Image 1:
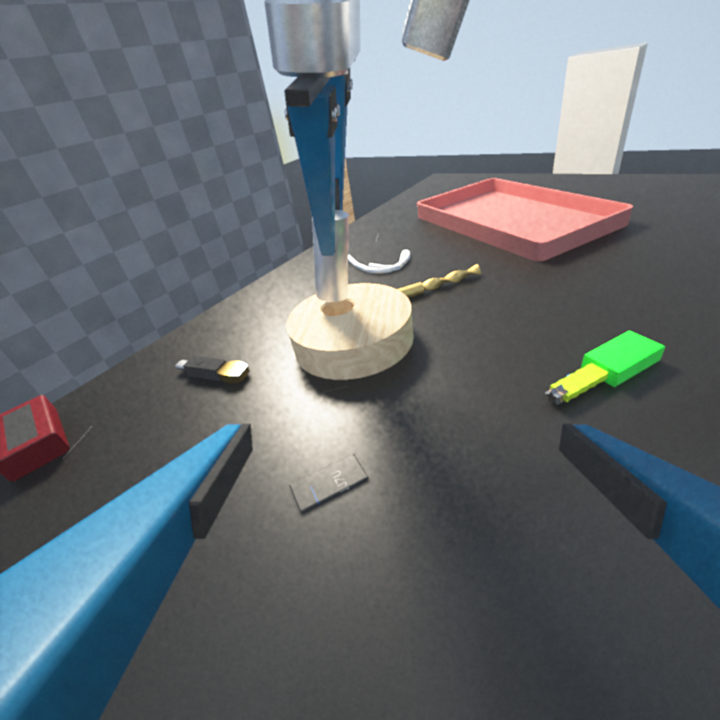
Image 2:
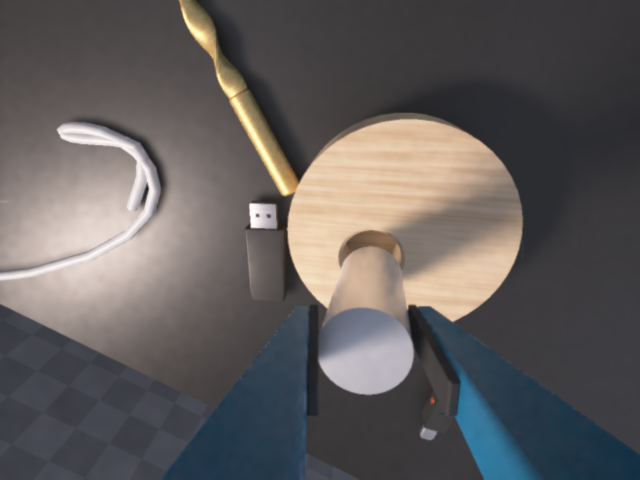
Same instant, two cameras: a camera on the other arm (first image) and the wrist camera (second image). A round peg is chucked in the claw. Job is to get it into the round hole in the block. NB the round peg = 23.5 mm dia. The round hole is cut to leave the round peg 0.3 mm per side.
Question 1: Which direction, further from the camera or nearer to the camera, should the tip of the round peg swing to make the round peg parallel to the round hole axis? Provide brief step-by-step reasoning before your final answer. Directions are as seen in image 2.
If it were straight, the round peg would be seen about 29° from end-on
It's seen about 19° from end-on
Its tail end leans 29 - 19 = 10° nearer to the camera, so its tip points further from the camera
=> nearer

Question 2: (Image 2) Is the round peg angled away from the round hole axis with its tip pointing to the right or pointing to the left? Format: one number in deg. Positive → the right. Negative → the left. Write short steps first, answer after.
Tip at [370, 276]
50 mm back along its center line: [365, 338]
If it were straight, that would be at [370, 366]
The difference has a component of 5.3 px to the left
At about 3.83 px/mm, that's 5.3 / 3.83 = 1.4 mm
Its tail end leans asin(1.4 / 50) = 2° that way, so its tip points to the right
=> +2

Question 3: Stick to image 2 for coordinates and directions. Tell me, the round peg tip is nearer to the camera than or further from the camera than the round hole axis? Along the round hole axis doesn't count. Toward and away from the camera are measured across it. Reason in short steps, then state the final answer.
Image 2: tip at [370, 276], round hole at [371, 258]
Image 1: tip at [331, 294], round hole at [337, 306]
Let g be the gap along the axis, d the offset away from image 2's camera, and s the offset to the right in image 2
s ≈ -0.1 mm
In image 2 it looks 6.6 mm out along the axis: 0.44 g + 0.9 d = 6.6
In image 1 it looks 9.1 mm out along the axis: 0.88 g + 0.1 d - 0.47 s = 9.1
Solving: g = 10.0 mm, d = 2.4 mm
=> further

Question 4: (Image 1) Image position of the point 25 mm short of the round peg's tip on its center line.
[331, 261]

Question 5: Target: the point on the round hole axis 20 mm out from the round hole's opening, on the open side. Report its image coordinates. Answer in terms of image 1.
[332, 281]

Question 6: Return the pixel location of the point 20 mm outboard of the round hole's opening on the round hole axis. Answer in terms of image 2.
[371, 283]

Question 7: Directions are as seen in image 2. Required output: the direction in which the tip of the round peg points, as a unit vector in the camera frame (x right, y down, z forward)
[0.16, -0.25, 0.96]

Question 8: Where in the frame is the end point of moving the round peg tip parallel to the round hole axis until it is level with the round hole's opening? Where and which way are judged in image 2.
[370, 264]

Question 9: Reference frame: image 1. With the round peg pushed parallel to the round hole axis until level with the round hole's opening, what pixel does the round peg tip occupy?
[334, 306]
